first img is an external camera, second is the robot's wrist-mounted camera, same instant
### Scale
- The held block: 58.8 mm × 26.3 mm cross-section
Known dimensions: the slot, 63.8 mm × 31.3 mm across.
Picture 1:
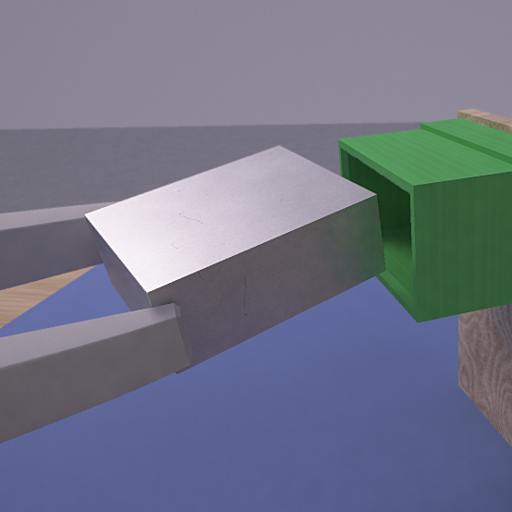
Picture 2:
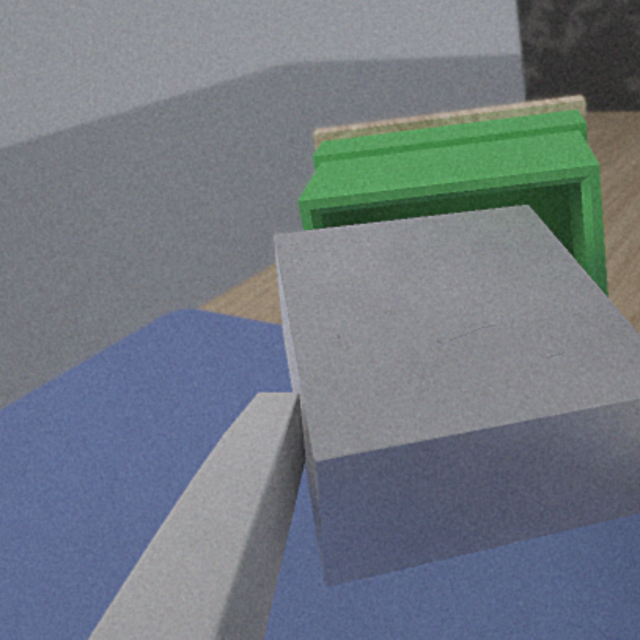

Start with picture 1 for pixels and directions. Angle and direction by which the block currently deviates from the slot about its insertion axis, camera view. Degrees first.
7.4° clockwise
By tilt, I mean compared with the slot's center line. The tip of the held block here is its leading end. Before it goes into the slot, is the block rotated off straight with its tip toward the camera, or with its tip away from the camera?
It's rotated with its tip away from the camera.
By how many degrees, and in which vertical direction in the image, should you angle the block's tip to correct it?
13.1° down
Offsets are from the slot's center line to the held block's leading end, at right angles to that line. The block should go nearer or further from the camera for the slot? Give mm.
Nearer, 10 mm.
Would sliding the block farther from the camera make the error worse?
Yes
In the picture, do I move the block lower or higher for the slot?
Move it lower in the picture.
